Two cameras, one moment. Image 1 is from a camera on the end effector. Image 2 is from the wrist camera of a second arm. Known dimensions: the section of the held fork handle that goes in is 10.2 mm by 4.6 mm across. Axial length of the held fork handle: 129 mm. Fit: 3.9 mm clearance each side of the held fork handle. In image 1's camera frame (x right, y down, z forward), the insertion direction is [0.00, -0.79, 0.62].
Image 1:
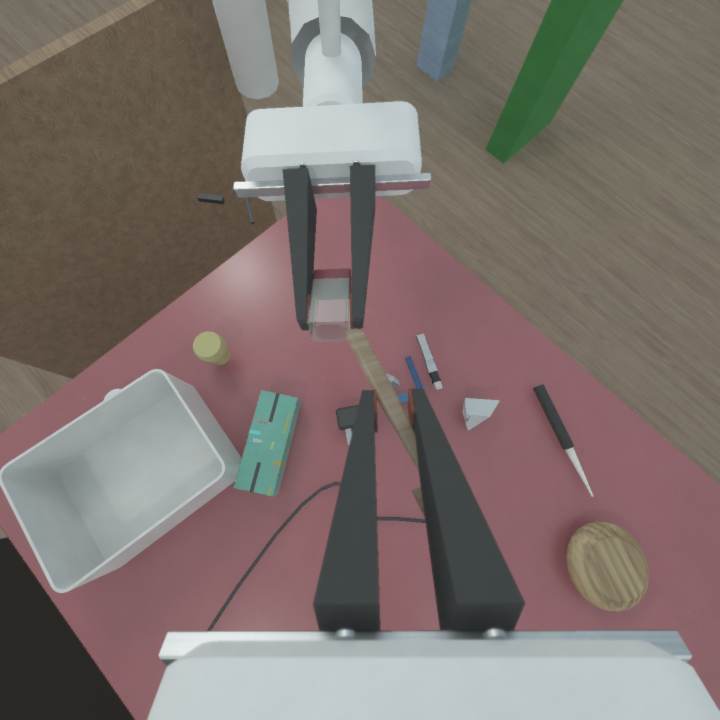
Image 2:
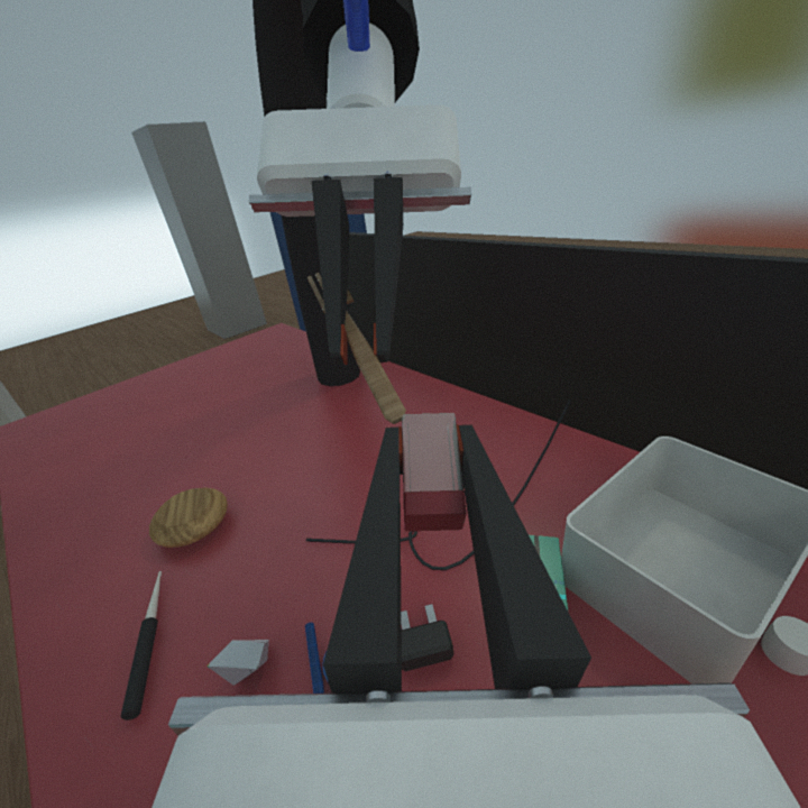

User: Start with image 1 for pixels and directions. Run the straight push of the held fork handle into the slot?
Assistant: Not yet. Tilt the held fork handle's back end 22 degrees left, pivoting on its leading end. Roll it 9 degrees counterclockwise, as seen from its back end. Move the held fork handle 0.013 m left and 0.003 m away from the camera. Then push it straight in.
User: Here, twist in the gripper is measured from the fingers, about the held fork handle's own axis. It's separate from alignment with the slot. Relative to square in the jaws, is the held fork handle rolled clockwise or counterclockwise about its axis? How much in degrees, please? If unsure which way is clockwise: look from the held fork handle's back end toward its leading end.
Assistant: clockwise, 9 degrees
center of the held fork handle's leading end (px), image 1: (352, 330)
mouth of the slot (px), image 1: (330, 332)
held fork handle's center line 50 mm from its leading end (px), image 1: (390, 403)
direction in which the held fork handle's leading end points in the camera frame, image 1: [-0.38, -0.75, 0.55]
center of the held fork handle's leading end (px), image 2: (398, 420)
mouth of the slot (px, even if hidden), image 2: (427, 424)
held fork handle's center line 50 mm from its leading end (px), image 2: (361, 350)
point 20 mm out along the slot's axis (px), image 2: (425, 389)
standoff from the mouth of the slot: 0.001 m
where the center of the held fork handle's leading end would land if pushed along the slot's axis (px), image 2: (398, 422)
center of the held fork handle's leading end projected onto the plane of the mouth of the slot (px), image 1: (352, 329)
